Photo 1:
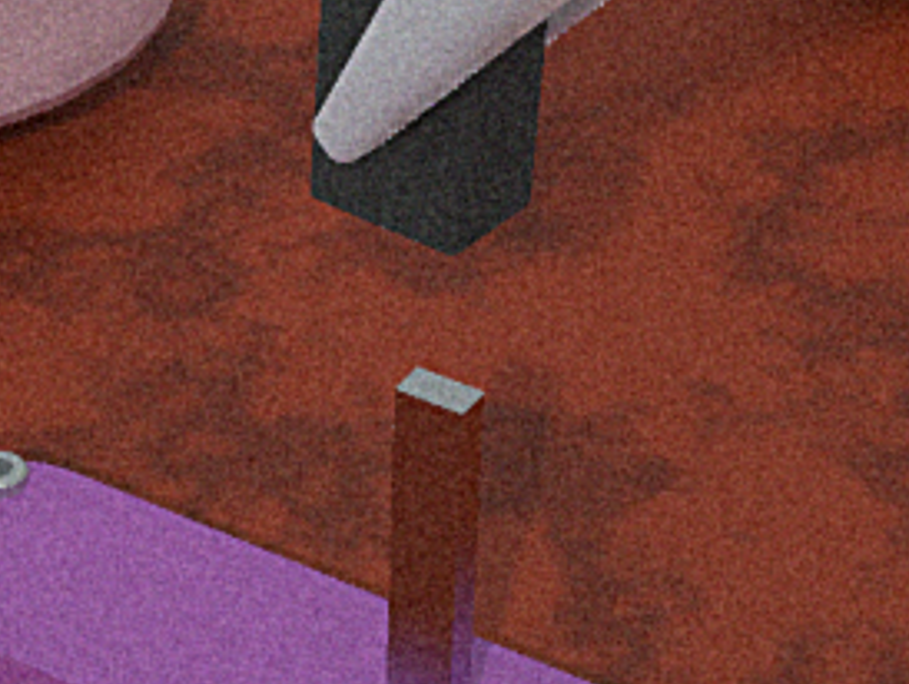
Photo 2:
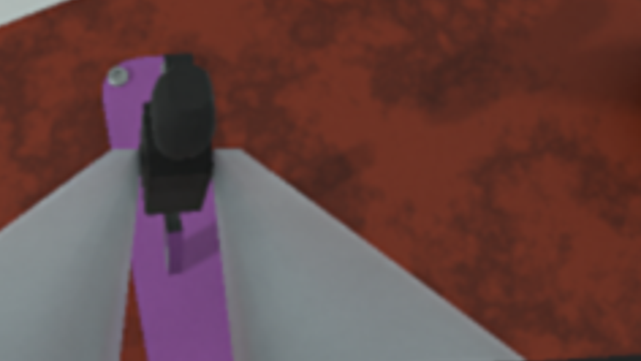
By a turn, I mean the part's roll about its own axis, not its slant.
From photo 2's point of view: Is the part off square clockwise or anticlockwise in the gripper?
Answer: Anticlockwise

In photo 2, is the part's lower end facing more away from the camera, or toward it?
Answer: Away

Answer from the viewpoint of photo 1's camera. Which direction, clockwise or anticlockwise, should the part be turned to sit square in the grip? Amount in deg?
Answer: 6° clockwise
